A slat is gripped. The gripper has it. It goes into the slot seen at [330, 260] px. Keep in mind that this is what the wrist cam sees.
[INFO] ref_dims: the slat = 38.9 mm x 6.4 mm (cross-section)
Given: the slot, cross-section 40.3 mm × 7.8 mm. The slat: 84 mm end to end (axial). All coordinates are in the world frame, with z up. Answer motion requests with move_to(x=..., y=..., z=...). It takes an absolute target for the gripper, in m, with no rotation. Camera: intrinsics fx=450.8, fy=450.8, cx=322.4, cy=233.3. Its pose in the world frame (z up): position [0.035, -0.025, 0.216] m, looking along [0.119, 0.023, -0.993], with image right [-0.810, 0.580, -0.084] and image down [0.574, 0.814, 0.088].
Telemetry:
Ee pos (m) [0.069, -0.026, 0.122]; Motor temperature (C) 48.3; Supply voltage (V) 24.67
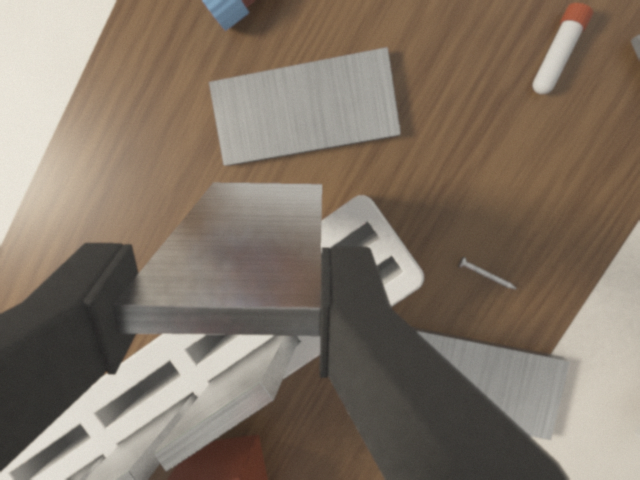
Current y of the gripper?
-0.026 m
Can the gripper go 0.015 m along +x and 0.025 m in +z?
move_to(x=0.084, y=-0.026, z=0.147)
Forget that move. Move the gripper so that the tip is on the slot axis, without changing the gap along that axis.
move_to(x=0.066, y=0.008, z=0.122)
